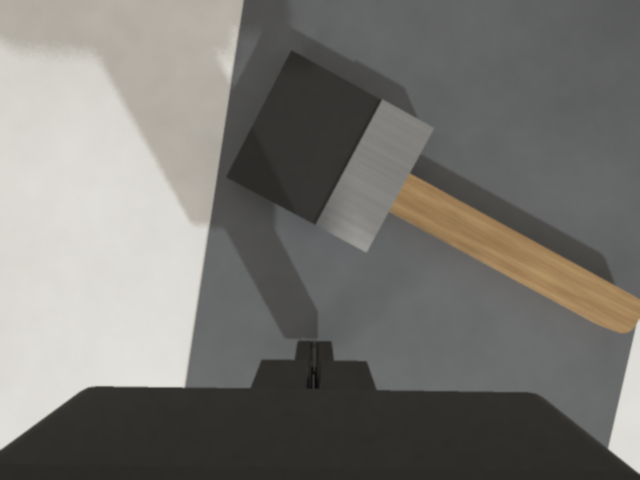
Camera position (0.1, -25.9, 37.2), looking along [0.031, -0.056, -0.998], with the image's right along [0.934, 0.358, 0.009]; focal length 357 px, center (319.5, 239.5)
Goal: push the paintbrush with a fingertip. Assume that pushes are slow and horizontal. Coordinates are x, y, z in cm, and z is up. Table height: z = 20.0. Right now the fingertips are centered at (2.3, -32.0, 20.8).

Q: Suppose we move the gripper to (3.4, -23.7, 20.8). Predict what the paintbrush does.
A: It slides along with almost no turn.
